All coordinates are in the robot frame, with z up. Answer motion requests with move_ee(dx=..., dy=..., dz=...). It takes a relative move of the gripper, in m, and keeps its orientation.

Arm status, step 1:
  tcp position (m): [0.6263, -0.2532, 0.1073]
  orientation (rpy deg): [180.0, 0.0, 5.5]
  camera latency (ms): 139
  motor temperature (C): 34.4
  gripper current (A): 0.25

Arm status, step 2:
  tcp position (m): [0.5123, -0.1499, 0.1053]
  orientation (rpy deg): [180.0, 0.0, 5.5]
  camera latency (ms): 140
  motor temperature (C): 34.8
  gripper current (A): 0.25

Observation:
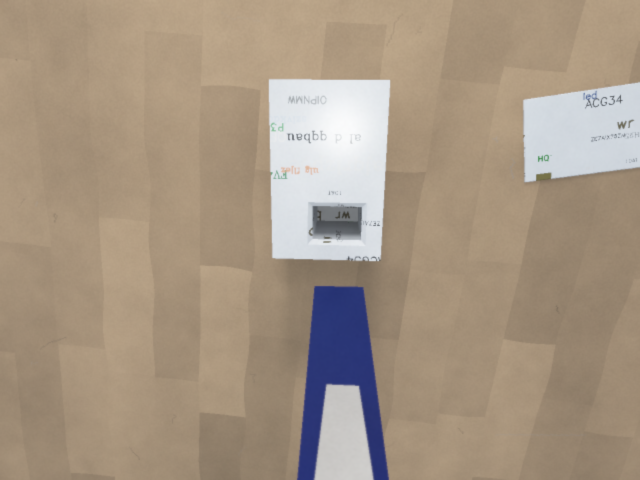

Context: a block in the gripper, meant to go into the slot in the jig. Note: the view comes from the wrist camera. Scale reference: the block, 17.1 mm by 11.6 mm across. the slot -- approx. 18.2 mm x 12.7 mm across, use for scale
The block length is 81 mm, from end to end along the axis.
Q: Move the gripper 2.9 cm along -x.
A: move_ee(dx=-0.0290, dy=0.0000, dz=0.0000)
